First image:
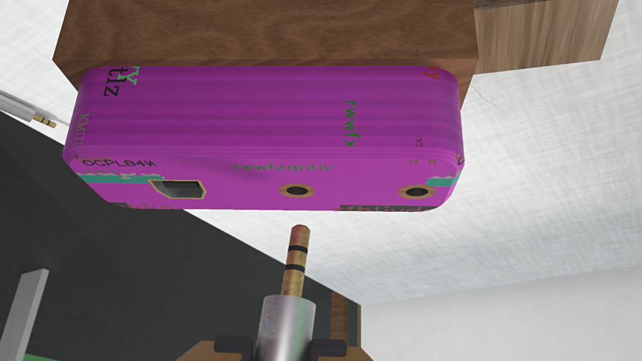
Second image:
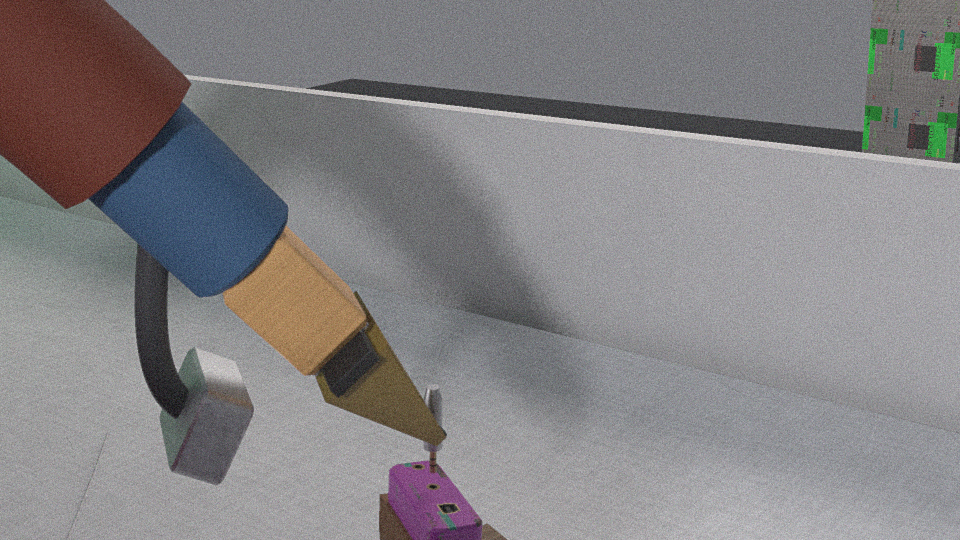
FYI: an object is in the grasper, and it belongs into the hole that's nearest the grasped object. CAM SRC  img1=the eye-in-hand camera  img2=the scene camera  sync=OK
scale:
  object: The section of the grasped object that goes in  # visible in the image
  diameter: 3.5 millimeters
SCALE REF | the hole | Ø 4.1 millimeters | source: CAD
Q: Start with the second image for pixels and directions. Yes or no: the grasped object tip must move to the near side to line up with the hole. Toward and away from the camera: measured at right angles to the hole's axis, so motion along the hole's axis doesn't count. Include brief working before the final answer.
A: The second image: tip at [433, 472], hole at [433, 486]
The first image: tip at [301, 227], hole at [297, 190]
Let g be the gap along the axis, d the offset away from the second image's camera, and s the offset to the right in the second image
s ≈ -0.4 mm
In the second image it looks 6.9 mm out along the axis: 0.89 g + 0.46 d = 6.9
In the first image it looks 1.1 mm across the axis (right is positive): 0.97 d - 0.24 s = 1.1
Solving: g = 7.2 mm, d = 1.0 mm
Answer: Yes

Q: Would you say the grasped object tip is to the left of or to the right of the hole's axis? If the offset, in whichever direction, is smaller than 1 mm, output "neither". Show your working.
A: Tip at [433, 472], hole at [433, 486]
Gap along the axis ≈ 7.2 mm
Pushed straight in, it lands at [432, 485]
Its miss has a component of 0.8 px left
Scale that way ≈ 2.07 px/mm
Offset = 0.8 / 2.07 = 0.4 mm
Answer: neither

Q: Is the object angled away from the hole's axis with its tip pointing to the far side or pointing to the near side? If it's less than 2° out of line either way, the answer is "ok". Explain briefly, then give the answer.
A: If it were straight, the object would be seen about 63° from end-on
It's seen about 57° from end-on
Its back end leans 63 - 57 = 6° to the near side, so its tip points to the far side
Answer: Far side
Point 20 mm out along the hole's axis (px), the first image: [291, 297]
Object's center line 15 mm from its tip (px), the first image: [289, 308]
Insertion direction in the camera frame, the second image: [-0.05, 0.96, 0.29]
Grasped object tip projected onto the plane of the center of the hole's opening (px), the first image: [303, 190]
